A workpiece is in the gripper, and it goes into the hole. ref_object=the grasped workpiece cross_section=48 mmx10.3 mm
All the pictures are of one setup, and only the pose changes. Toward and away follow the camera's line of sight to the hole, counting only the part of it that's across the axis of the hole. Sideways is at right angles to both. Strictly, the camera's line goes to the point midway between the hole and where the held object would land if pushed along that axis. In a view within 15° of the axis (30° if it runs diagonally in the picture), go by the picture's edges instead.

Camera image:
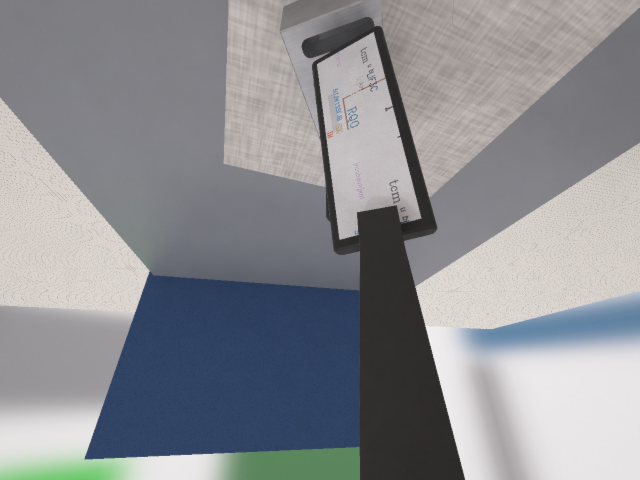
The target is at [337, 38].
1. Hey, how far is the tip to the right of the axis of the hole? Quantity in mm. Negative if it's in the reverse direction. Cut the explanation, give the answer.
+5

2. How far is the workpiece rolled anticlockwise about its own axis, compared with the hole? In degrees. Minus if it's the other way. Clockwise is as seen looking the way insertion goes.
+10

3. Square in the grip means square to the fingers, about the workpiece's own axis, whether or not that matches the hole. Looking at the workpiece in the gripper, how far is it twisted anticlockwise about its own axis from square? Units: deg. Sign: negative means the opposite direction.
+10

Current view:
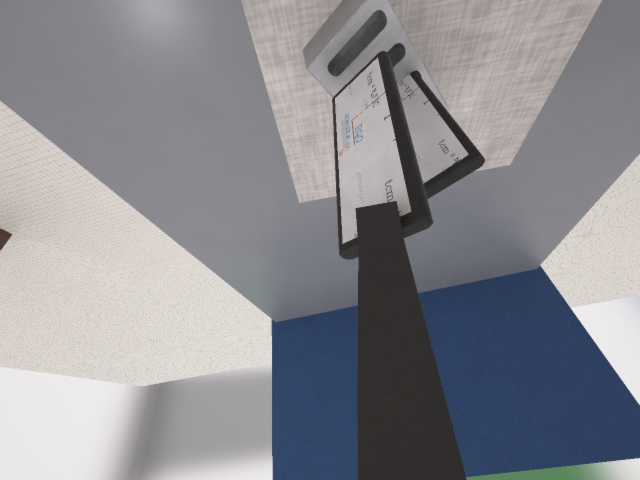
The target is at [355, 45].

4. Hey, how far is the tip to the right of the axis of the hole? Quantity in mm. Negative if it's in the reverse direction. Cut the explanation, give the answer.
-8

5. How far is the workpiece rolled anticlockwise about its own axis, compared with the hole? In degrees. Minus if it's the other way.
+3

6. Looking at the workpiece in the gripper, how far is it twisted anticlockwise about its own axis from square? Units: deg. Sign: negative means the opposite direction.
+29

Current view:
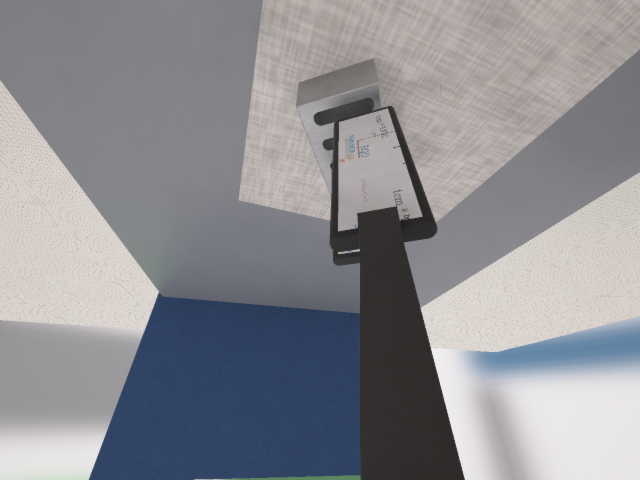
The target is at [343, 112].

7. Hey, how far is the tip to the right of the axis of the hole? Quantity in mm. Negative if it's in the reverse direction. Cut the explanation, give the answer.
+15

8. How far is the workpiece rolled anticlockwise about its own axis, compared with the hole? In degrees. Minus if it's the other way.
0

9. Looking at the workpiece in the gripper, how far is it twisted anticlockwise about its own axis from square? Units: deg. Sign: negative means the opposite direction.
0

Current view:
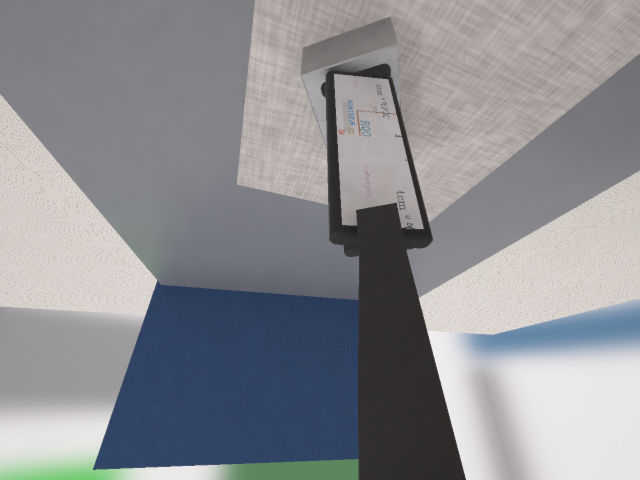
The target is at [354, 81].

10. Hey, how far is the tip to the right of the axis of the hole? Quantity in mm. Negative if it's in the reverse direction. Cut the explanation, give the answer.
+3

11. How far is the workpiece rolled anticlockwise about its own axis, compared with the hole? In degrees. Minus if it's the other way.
-23

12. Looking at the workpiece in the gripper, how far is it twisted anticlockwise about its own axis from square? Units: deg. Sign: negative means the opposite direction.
-23

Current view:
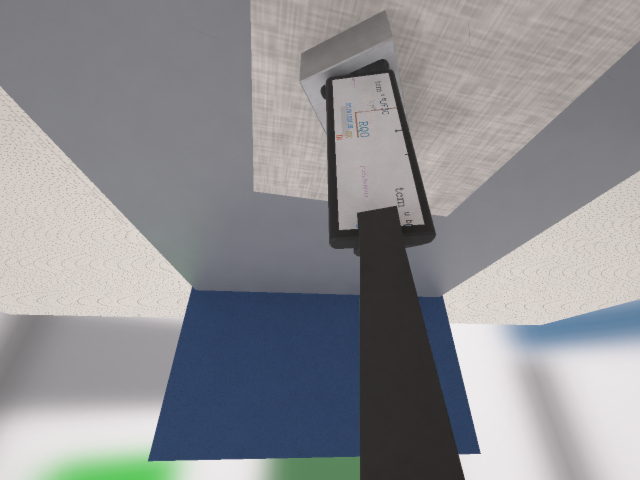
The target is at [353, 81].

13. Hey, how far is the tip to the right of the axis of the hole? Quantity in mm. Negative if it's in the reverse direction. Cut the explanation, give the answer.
+4

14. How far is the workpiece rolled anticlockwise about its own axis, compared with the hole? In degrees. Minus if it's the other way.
-17

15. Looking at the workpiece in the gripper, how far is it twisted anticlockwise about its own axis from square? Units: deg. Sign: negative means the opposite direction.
-10

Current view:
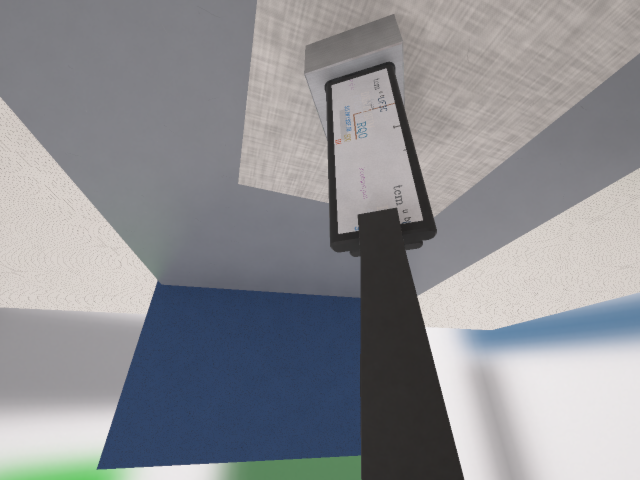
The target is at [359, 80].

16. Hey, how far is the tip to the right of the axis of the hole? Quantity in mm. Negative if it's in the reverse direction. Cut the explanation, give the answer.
0

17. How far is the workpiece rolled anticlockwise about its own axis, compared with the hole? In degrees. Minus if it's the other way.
0

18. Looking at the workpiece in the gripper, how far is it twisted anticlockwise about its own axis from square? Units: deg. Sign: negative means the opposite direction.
0

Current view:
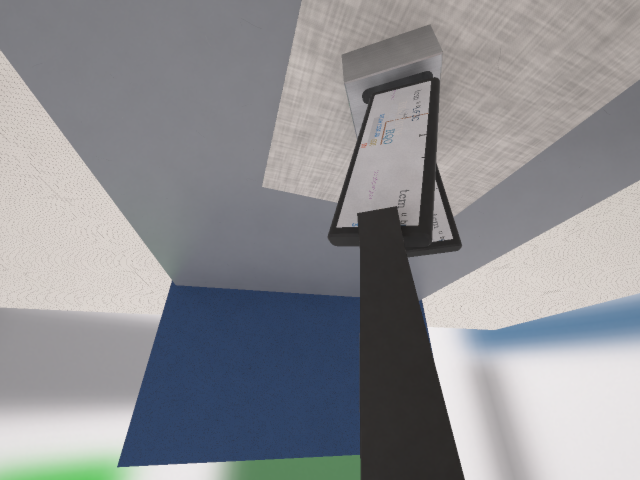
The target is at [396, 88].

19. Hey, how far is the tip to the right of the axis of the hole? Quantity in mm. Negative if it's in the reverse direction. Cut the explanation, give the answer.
+4

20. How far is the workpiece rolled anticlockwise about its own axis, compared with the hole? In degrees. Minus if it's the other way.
+6

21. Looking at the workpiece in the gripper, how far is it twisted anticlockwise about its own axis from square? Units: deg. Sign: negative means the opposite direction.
+7

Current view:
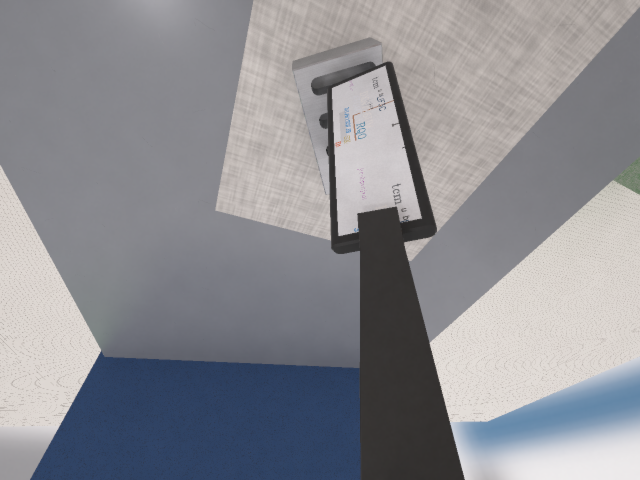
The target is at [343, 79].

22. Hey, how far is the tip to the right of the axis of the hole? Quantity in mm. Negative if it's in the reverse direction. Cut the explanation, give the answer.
+9

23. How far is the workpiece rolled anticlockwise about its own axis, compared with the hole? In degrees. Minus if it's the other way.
+10

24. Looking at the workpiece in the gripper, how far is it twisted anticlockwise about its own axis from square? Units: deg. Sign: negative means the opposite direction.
+6
